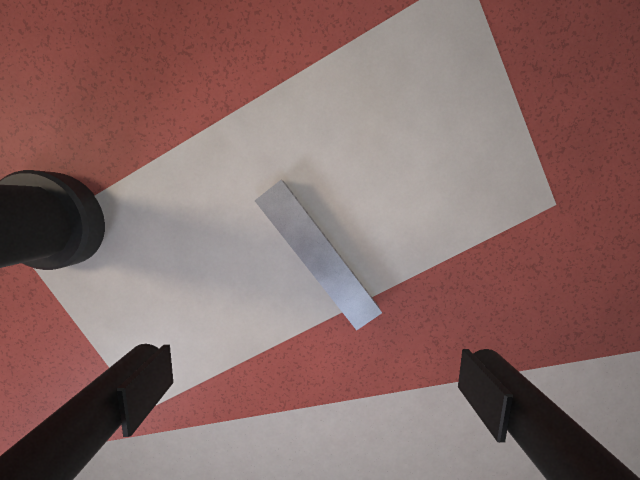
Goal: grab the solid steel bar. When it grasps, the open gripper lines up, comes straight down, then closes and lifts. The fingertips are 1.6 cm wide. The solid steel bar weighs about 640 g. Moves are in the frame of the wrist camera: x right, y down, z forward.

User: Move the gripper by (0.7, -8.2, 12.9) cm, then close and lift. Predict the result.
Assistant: A finger hits the solid steel bar on the way in.

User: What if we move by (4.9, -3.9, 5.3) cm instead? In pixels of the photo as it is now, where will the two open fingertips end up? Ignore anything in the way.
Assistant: (310, 251) and (492, 253)

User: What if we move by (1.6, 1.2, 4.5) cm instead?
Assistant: (250, 343) and (443, 346)

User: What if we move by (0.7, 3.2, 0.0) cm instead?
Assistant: (192, 450) and (479, 454)

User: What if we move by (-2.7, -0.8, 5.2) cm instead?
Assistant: (179, 304) and (362, 307)

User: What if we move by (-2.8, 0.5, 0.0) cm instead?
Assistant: (96, 376) and (382, 381)

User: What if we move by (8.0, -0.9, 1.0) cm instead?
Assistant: (382, 329) and (639, 333)

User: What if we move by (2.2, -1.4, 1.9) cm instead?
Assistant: (247, 311) and (484, 315)

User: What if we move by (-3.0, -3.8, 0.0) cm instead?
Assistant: (90, 260) and (377, 264)
